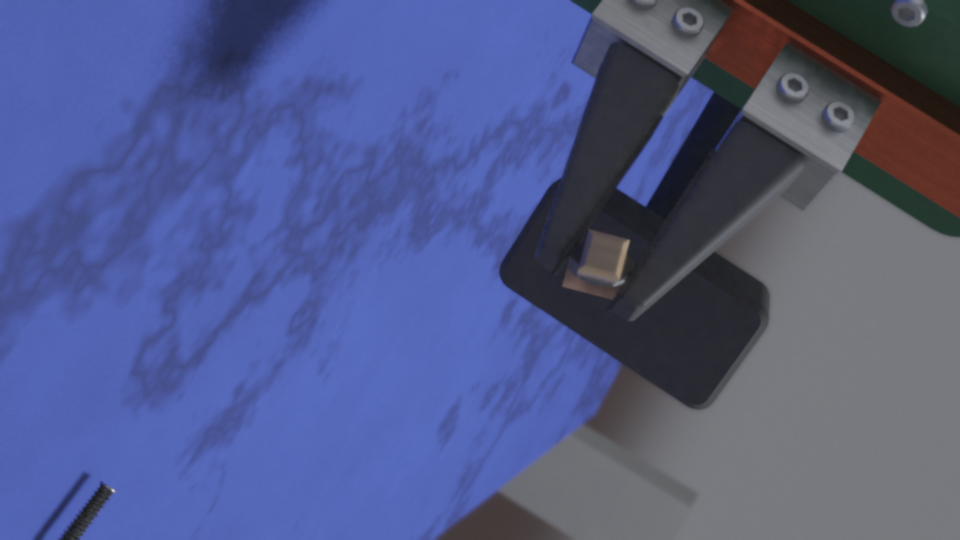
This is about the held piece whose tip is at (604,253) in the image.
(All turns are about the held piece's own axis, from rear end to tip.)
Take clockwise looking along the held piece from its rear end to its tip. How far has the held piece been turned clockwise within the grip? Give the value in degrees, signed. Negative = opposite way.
19

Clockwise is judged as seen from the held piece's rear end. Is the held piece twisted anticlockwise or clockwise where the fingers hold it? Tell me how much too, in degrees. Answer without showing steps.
19 degrees clockwise

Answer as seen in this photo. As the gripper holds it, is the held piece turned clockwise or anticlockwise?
Anticlockwise

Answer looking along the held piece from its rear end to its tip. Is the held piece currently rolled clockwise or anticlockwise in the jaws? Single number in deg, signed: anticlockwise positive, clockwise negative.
-19
